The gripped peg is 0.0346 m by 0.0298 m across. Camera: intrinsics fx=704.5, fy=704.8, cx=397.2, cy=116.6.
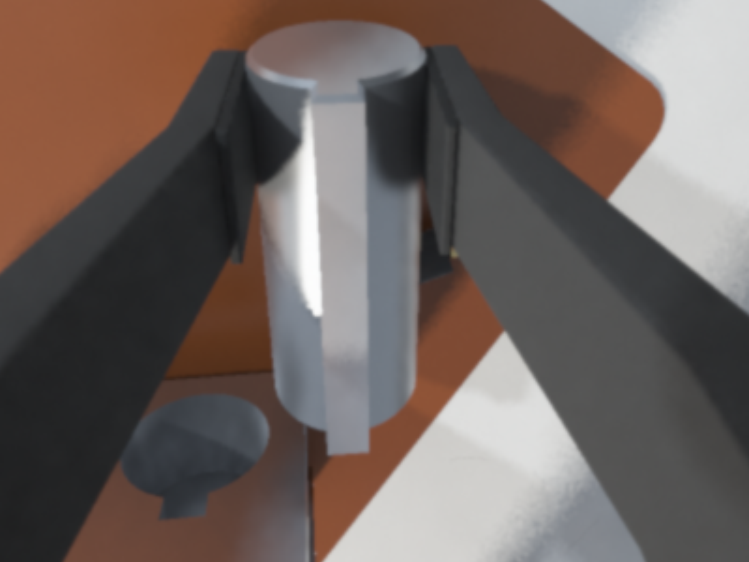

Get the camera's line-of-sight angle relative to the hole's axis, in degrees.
50
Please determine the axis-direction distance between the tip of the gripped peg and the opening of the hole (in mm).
14
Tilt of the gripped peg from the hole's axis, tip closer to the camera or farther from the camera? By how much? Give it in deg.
10° farther
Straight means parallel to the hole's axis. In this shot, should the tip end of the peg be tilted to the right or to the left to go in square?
It should be tilted to the left.
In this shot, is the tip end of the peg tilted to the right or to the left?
It's tilted to the right.
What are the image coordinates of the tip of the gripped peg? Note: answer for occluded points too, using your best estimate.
(346, 376)
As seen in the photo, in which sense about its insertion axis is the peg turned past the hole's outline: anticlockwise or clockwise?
clockwise
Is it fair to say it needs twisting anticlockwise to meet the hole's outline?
Yes
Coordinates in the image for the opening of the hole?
(196, 441)
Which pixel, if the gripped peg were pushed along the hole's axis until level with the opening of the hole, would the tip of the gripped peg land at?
(346, 430)
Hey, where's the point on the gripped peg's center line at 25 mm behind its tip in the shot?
(343, 283)
